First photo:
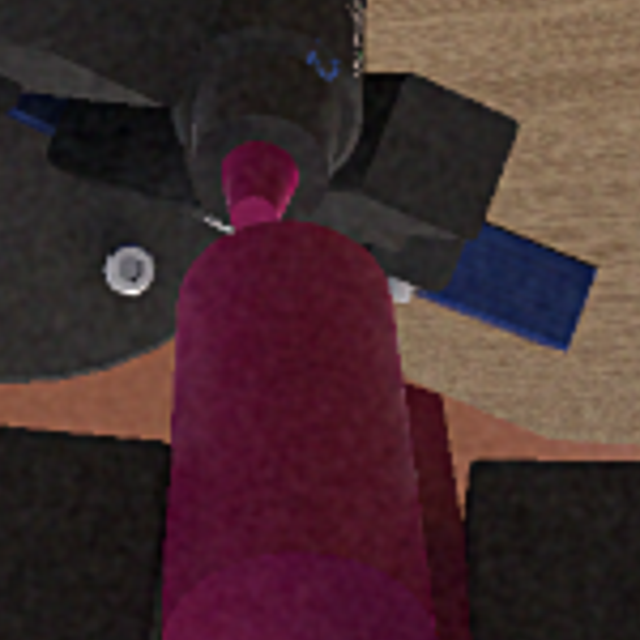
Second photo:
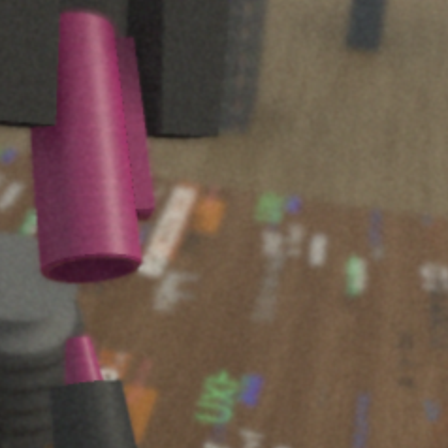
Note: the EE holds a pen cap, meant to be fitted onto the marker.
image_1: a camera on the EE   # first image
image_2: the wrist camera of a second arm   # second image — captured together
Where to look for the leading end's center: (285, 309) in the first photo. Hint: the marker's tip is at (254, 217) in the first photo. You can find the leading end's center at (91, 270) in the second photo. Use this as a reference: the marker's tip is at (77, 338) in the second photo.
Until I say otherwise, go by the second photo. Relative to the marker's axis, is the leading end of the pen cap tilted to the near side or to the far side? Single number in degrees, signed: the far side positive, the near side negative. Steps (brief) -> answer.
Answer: Leading end at (91, 270)
30 mm back along its center line: (70, 55)
If it were straight, that would be at (60, 52)
The difference has a component of 4.2 px to the far side
At about 3.27 px/mm, that's 4.2 / 3.27 = 1.3 mm
Its tail end leans asin(1.3 / 30) = 2° that way, so its leading end points to the near side
Answer: -2
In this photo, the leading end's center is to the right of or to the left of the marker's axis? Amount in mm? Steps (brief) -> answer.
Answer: Leading end at (91, 270), marker at (77, 338)
Gap along the axis ≈ 8.1 mm
Pushed straight on, it lands at (101, 335)
Its miss has a component of 24.0 px right
Scale that way ≈ 8.45 px/mm
Offset = 24.0 / 8.45 = 2.8 mm
Answer: 2.8 mm right
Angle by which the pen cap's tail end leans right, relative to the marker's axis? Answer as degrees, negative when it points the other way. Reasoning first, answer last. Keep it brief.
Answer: Leading end at (91, 270)
30 mm back along its center line: (70, 55)
If it were straight, that would be at (60, 52)
The difference has a component of 9.8 px right
At about 7.48 px/mm, that's 9.8 / 7.48 = 1.3 mm
Its tail end leans asin(1.3 / 30) = 2° that way, so its leading end points left
Answer: 2
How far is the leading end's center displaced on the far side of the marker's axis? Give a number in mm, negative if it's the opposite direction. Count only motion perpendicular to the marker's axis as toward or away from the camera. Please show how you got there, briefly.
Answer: The second photo: leading end at (91, 270), marker at (77, 338)
The first photo: leading end at (285, 309), marker at (254, 217)
Let g be the gap along the axis, d the offset away from the second photo's camera, and s the offset to the right in the second photo
s ≈ 2.8 mm
In the second photo it looks 8.1 mm out along the axis: 0.99 g - 0.17 d = 8.1
In the first photo it looks 5.2 mm out along the axis: 0.48 g - 0.79 d + 0.38 s = 5.2
Solving: g = 8.1 mm, d = -0.3 mm
Answer: -0.3
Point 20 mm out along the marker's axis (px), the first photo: (233, 390)
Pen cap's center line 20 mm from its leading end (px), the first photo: (292, 500)
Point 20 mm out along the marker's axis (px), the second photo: (55, 183)
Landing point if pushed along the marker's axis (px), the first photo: (291, 243)
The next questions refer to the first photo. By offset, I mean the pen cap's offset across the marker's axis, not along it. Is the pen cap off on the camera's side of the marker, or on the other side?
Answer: the other side
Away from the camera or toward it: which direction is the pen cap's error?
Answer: Away from the camera.
